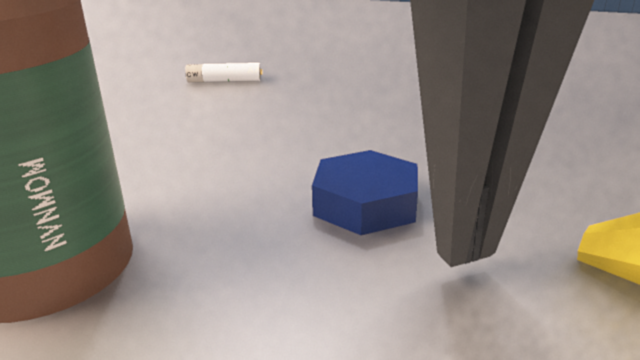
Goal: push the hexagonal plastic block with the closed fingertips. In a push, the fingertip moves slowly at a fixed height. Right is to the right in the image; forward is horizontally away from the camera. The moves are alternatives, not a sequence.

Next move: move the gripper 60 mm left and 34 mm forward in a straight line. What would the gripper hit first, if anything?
The hexagonal plastic block

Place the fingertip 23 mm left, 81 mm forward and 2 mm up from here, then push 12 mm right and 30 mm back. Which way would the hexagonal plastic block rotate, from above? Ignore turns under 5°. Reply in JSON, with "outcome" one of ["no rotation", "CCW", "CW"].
{"outcome": "CW"}

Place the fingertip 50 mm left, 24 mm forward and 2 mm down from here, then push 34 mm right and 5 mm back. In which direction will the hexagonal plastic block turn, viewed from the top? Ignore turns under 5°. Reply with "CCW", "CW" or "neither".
CCW

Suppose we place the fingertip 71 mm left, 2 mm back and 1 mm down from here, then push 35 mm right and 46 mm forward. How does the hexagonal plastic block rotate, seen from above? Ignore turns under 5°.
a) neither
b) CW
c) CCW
b

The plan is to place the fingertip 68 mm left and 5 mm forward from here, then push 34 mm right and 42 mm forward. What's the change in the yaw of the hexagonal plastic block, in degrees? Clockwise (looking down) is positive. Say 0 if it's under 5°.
40
